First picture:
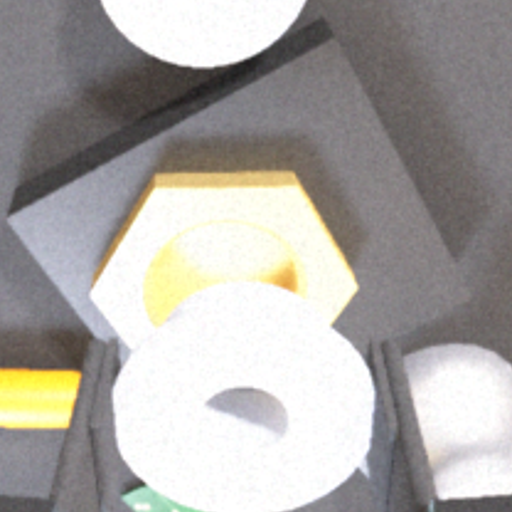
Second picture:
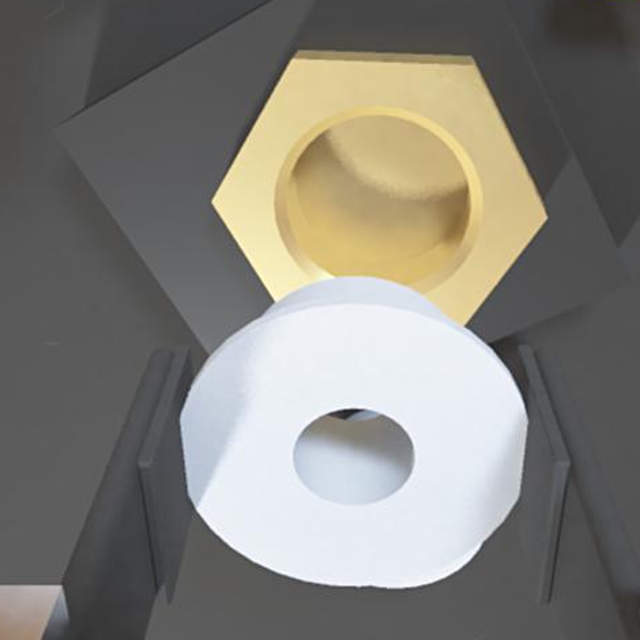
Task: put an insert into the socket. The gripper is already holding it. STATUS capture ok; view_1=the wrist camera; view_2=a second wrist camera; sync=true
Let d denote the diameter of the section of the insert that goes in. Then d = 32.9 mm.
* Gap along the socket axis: 39.5 mm

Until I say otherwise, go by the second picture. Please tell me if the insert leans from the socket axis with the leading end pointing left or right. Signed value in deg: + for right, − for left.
-5

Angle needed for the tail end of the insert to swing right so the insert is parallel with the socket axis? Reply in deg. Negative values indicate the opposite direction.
-5
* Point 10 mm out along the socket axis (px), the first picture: (228, 317)

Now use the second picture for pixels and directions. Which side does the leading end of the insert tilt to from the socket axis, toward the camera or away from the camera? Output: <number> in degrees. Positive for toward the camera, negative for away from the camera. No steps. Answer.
+1
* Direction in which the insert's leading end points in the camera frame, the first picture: [0.00, -0.31, 0.95]
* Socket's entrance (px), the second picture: (377, 209)

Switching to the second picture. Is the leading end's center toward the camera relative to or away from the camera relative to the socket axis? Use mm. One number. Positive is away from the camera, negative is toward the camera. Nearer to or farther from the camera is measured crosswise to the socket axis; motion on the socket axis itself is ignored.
+10.9
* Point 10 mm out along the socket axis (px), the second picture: (373, 230)
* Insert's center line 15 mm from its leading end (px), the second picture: (354, 441)
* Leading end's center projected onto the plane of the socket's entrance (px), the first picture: (228, 251)
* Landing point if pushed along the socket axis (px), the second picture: (372, 264)
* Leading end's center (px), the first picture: (243, 359)
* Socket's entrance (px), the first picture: (225, 292)
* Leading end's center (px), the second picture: (354, 377)

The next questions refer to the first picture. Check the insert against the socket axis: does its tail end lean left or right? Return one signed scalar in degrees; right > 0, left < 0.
-5

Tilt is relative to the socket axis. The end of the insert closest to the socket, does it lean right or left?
It leans right.
